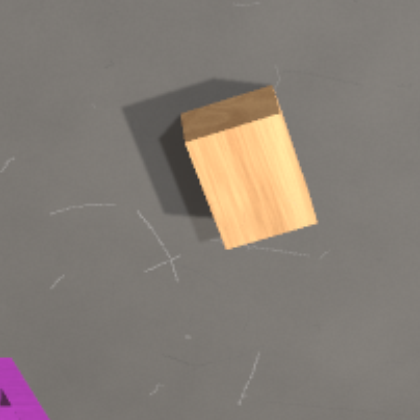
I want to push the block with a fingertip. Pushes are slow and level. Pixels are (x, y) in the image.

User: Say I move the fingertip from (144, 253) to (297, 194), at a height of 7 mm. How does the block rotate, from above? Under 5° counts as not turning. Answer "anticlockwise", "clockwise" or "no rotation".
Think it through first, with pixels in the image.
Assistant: In the image, it goes mostly right.
The center of mass is at (249, 168).
The push's line passes below the center of mass.
Pushing right, below the center of mass, turns it counterclockwise.
Answer: anticlockwise
